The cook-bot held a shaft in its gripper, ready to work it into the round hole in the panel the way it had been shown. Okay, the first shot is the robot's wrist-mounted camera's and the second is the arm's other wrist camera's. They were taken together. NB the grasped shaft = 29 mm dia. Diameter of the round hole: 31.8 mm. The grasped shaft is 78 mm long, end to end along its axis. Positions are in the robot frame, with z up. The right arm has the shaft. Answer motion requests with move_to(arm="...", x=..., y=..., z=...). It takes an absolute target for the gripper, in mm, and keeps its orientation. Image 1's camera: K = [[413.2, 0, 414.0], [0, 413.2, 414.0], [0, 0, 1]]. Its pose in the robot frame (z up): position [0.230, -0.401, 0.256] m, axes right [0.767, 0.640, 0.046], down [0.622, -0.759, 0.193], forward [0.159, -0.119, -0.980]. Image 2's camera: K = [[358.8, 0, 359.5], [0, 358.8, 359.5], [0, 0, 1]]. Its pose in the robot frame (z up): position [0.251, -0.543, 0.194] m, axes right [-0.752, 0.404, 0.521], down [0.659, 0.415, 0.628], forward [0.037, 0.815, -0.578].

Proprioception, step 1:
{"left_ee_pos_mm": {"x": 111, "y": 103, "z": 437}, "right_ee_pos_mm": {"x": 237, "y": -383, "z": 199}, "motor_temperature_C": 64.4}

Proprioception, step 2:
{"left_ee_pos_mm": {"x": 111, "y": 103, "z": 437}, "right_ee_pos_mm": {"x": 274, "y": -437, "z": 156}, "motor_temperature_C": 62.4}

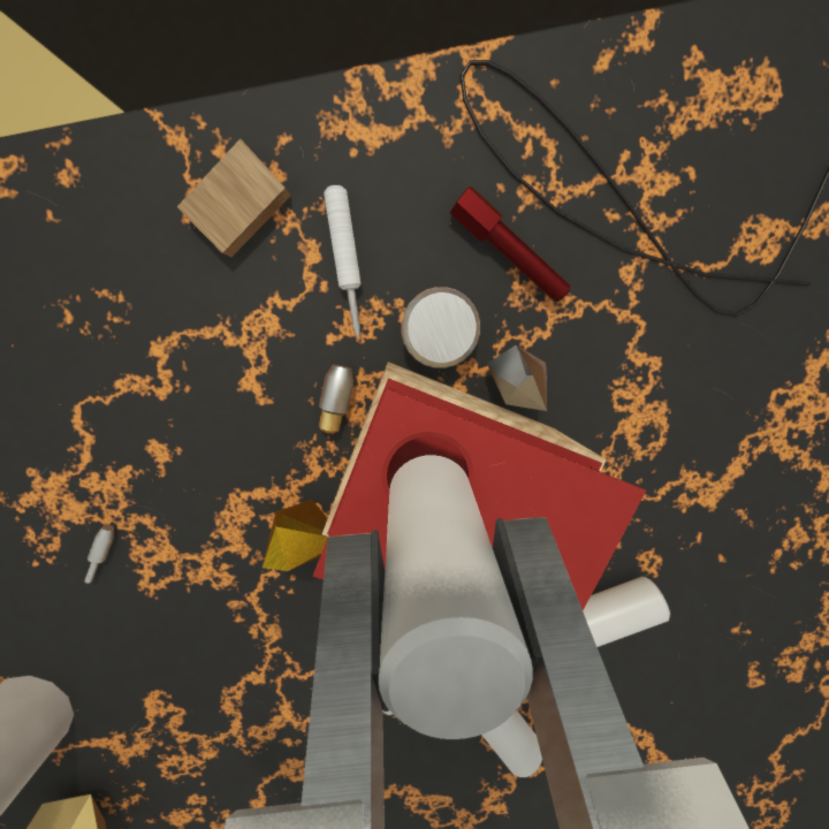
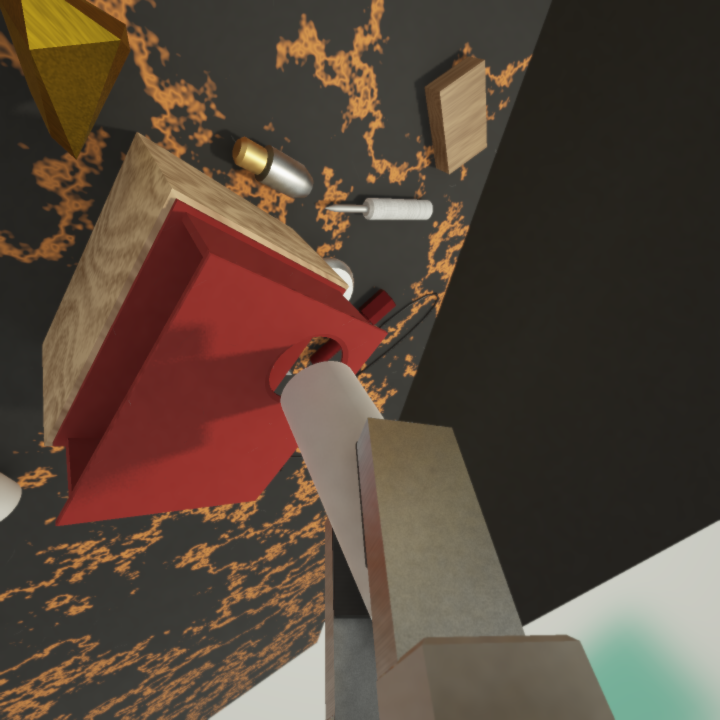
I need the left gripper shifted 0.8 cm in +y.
move_to(arm="left", x=111, y=111, z=437)
